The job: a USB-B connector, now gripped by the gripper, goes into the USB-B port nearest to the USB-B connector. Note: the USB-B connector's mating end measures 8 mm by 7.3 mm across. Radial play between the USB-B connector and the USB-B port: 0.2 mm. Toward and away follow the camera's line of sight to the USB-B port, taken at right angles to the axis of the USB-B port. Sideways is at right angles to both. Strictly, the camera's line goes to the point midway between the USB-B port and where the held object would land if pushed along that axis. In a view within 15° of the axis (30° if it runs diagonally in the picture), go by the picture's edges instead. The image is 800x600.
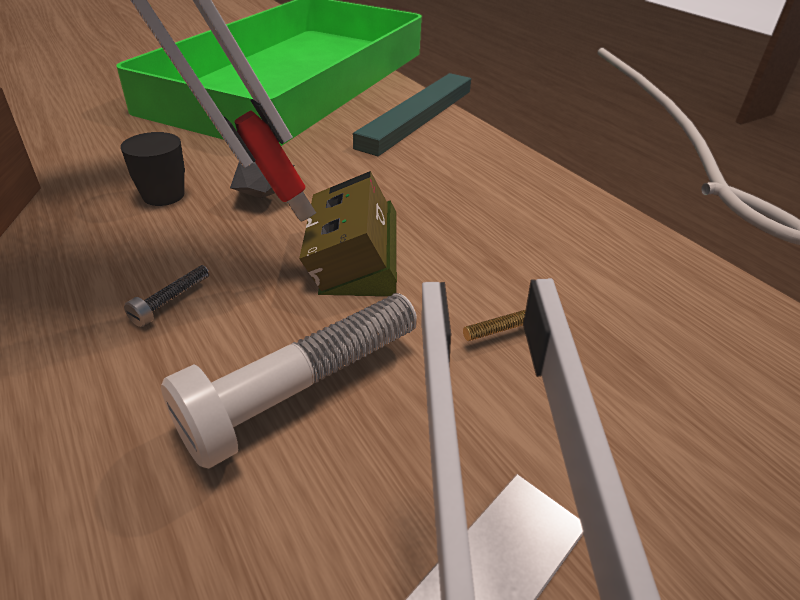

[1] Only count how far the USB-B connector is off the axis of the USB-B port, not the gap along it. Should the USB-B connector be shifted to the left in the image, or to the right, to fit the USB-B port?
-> It should be shifted to the right.

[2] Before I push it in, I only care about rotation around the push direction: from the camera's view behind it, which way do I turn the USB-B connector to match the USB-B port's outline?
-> Clockwise

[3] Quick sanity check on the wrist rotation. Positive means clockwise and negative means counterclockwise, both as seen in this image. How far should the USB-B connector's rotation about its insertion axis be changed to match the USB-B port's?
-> 27°

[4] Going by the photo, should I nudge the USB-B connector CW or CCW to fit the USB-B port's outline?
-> Nudge it 27° CW.
